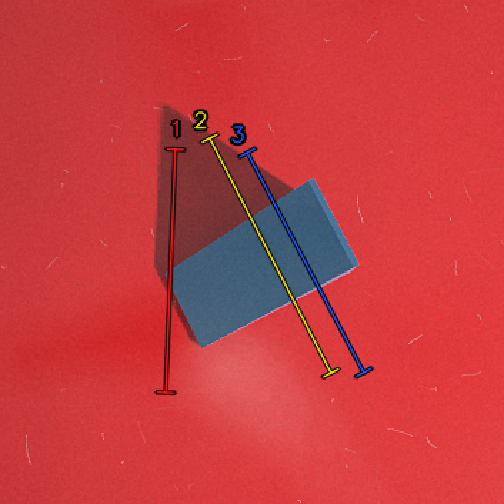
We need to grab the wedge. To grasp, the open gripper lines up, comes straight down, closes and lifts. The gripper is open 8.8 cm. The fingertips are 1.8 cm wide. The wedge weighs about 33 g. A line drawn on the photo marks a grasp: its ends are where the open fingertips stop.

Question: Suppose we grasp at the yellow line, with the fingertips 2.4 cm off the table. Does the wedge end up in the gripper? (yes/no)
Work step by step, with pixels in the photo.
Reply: Open fingertips: (209, 138) and (330, 372)
Way in: clear.
The fingers overlap it by 0.4 cm from their tips.
Width at the pads: 3.0 cm
Once gripped, the pads press on it head-on.
Weight: about 33 g
Center of mass: (277, 259), 0.4 cm horizontally from the middle of where it's gripped
The pads can hold that.
Answer: yes
